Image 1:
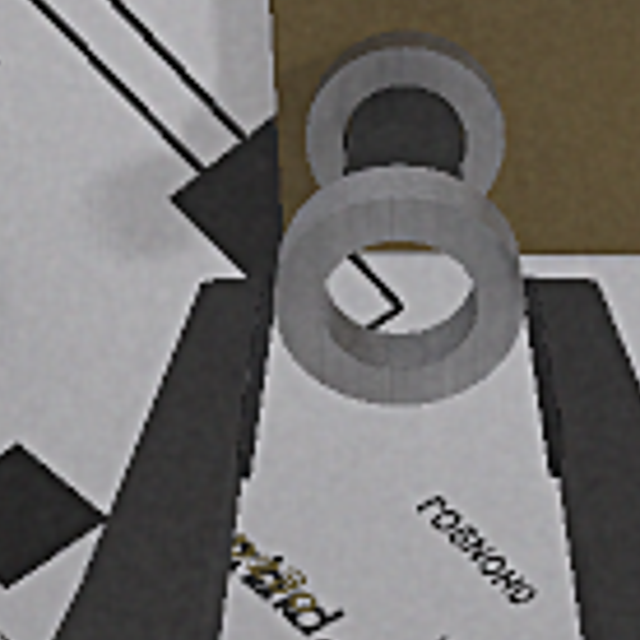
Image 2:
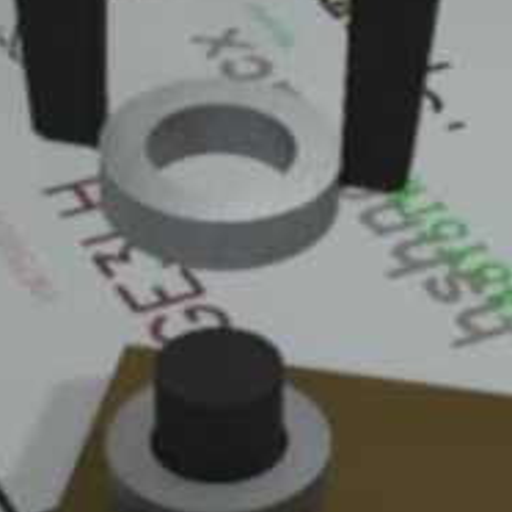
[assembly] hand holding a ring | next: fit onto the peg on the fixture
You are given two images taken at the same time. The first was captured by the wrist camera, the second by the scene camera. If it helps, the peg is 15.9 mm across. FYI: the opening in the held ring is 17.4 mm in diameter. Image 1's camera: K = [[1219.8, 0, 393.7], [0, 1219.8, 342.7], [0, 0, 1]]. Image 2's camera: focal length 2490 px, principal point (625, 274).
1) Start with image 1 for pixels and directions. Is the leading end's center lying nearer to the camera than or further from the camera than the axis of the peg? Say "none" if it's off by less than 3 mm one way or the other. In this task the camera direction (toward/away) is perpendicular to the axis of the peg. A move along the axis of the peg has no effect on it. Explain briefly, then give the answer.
Image 1: leading end at (399, 272), peg at (403, 180)
Image 2: leading end at (220, 197), peg at (219, 365)
Let g be the gap along the axis, d the offset away from image 1's camera, and s the offset to the right in image 1
s ≈ 0.1 mm
In image 1 it looks 10.6 mm out along the axis: 0.43 g + 0.9 d = 10.6
In image 2 it looks 19.6 mm out along the axis: 0.79 g - 0.59 d - 0.16 s = 19.6
Solving: g = 24.8 mm, d = -0.1 mm
=> none

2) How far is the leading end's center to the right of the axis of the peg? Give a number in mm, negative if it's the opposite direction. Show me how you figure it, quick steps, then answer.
Leading end at (399, 272), peg at (403, 180)
Gap along the axis ≈ 24.8 mm
Pushed straight on, it lands at (403, 179)
Its miss has a component of 0.8 px to the right
Scale that way ≈ 7.53 px/mm
Offset = 0.8 / 7.53 = 0.1 mm
=> 0.1

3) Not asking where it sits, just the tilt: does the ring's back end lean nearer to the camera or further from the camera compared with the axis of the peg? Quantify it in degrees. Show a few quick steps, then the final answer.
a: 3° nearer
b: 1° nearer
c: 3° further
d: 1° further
If it were straight, the ring would be seen about 30° from end-on
It's seen about 33° from end-on
Its back end leans 33 - 30 = 3° further from the camera, so its leading end points nearer to the camera
=> c
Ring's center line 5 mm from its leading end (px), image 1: (399, 296)
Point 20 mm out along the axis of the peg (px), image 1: (399, 252)
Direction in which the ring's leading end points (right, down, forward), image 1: [0.00, -0.59, 0.81]
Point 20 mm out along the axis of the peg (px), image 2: (219, 231)
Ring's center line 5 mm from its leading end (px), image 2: (221, 163)
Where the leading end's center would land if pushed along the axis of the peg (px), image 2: (220, 364)
